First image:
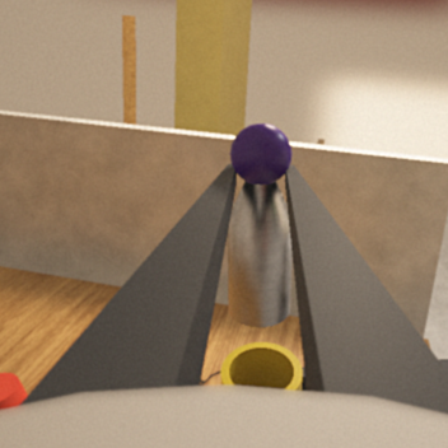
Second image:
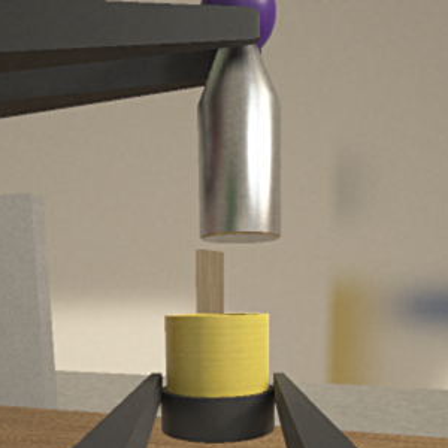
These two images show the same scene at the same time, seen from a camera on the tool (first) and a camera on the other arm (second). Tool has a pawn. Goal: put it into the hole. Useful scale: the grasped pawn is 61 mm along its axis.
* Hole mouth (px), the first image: (261, 370)
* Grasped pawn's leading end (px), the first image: (259, 308)
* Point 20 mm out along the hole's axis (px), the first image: (262, 316)
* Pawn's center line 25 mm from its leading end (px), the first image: (260, 238)
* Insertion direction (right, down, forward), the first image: [-0.01, 0.96, 0.27]
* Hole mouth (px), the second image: (216, 314)
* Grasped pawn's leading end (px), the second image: (240, 239)
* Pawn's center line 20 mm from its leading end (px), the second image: (239, 154)
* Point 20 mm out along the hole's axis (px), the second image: (215, 232)
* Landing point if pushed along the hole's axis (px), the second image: (241, 314)
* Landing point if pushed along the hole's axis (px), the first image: (258, 356)
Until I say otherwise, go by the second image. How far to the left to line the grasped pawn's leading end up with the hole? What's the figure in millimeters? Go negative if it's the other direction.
6.2
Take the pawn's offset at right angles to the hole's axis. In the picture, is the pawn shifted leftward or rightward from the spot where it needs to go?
It's shifted rightward.
